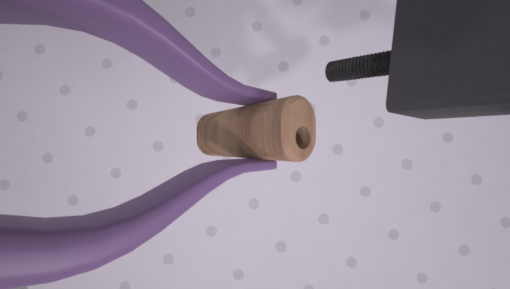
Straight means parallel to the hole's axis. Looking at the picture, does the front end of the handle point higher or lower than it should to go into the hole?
higher
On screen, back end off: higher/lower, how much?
Lower, 6°
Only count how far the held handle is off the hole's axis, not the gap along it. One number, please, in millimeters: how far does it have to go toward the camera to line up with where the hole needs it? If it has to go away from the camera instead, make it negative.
+4.4 mm
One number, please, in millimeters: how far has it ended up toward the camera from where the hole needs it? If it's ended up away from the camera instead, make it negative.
-4.4 mm
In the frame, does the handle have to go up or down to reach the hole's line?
It has to go down in the frame.
